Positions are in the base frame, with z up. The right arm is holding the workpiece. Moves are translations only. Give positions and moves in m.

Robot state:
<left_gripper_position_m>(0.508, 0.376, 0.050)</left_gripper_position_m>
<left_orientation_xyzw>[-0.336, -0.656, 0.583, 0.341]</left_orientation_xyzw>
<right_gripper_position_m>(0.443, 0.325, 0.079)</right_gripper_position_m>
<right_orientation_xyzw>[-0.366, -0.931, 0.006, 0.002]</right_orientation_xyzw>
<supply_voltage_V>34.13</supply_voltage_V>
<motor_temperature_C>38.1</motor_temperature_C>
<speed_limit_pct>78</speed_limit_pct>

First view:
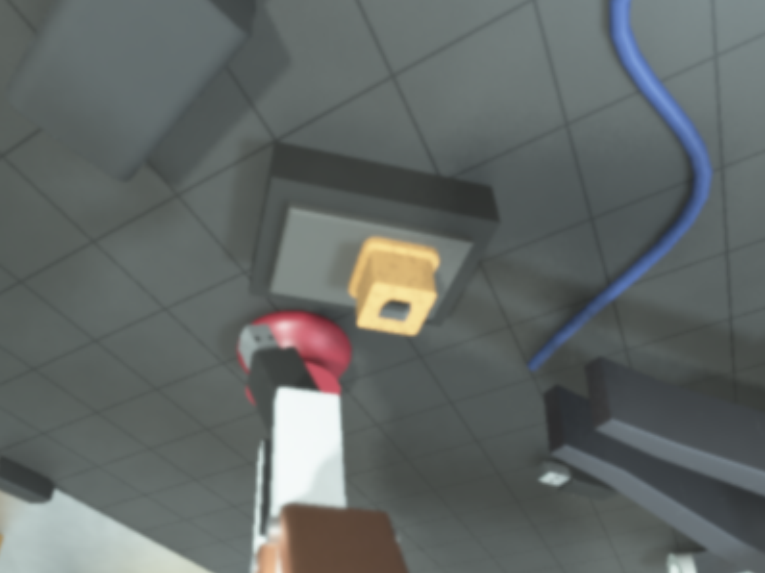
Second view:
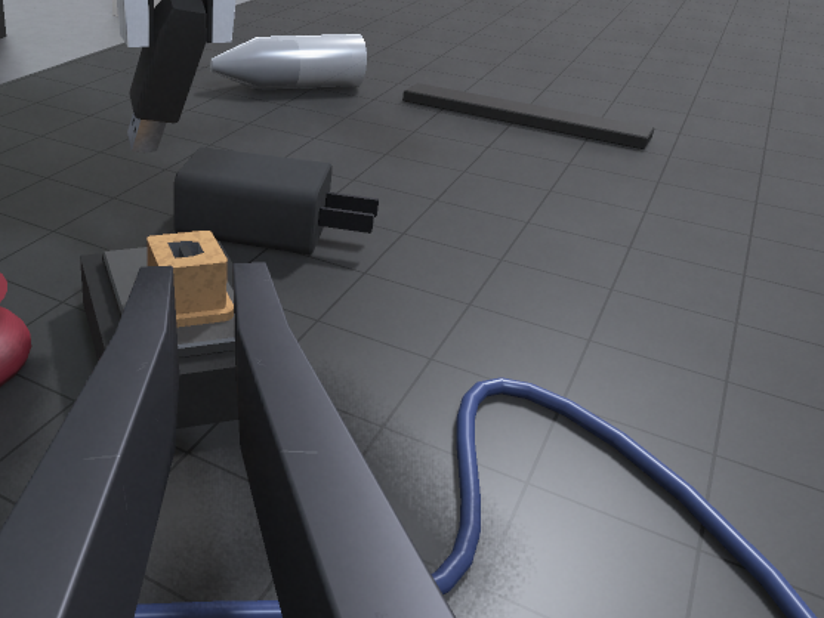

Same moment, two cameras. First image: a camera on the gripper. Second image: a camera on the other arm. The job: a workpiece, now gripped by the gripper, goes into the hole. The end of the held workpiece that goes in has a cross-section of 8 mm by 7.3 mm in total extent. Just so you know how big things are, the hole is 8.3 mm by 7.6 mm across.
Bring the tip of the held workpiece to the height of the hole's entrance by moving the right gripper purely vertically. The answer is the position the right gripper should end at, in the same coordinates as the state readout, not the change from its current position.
(0.443, 0.325, 0.065)
